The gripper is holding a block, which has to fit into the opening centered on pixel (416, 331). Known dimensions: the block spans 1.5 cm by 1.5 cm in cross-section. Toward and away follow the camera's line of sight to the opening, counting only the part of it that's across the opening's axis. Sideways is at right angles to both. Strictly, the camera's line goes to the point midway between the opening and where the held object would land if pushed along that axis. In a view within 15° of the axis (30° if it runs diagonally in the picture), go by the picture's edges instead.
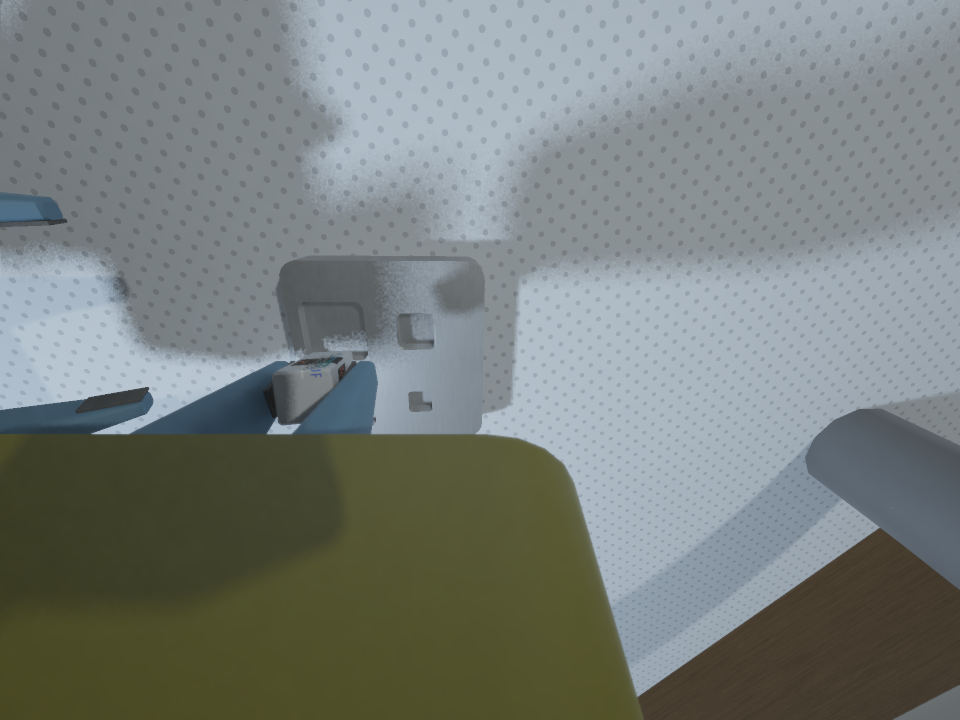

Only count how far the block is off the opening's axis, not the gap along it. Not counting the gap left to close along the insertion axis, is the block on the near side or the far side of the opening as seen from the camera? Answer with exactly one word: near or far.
far
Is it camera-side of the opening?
No.
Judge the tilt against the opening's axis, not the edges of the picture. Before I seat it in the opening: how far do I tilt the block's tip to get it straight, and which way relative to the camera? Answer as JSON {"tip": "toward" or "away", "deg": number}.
{"tip": "toward", "deg": 16}
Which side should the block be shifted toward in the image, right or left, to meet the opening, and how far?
Right, 22.9 mm
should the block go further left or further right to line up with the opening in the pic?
further right
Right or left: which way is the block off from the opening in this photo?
It's off to the left.
